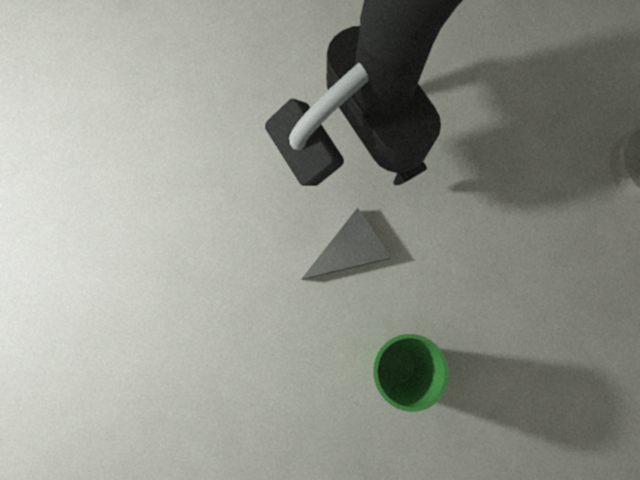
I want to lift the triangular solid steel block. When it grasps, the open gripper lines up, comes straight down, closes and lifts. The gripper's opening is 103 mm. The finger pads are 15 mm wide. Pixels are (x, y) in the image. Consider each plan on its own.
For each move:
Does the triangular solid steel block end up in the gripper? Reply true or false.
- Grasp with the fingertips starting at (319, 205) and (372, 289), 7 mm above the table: true
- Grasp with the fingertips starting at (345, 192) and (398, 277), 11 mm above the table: true
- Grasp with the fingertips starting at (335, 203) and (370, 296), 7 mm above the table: true
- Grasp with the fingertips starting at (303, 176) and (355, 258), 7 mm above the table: false
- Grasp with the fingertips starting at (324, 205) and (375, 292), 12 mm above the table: true
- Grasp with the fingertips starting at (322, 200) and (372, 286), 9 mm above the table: true
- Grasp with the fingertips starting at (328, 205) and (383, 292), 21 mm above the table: false
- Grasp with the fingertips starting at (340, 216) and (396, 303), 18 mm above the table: false
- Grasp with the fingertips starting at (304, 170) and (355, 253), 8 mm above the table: false
